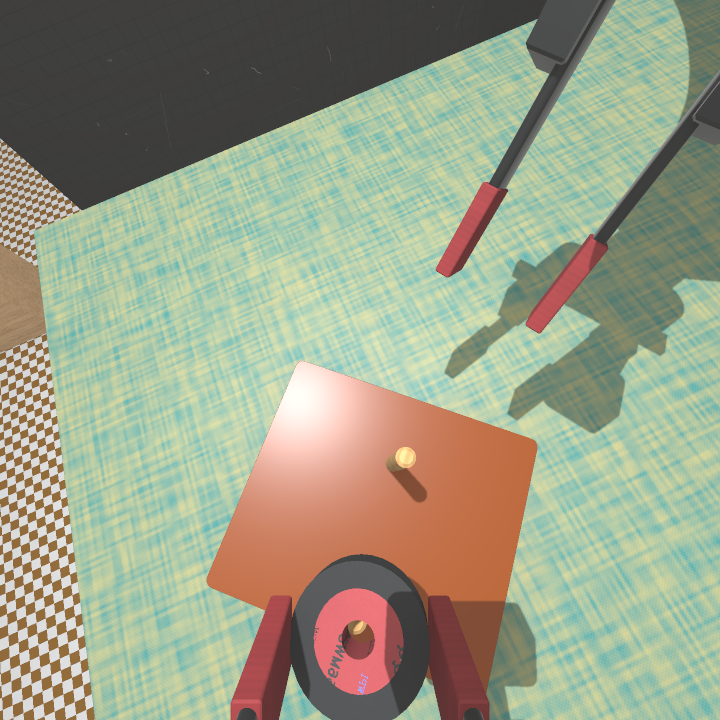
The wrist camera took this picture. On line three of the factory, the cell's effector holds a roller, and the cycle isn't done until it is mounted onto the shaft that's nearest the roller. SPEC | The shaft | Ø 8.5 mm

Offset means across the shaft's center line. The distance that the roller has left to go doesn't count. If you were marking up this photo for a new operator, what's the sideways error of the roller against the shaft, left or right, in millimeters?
Right, 2.6 mm
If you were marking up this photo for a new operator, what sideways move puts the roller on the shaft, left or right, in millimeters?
Left, 2.6 mm
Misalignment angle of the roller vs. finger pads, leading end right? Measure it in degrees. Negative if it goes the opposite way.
7
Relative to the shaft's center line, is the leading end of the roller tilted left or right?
right
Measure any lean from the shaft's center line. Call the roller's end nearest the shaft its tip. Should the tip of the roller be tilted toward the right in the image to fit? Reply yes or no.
no
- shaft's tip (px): [355, 622]
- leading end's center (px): [362, 624]
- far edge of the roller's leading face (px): [362, 703]
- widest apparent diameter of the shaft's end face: 18 px
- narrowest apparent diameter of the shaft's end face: 15 px
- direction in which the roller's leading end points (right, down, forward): [0.12, 0.30, 0.95]
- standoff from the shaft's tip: 3.1 mm
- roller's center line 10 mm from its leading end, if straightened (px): [362, 635]
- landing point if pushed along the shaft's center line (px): [362, 621]
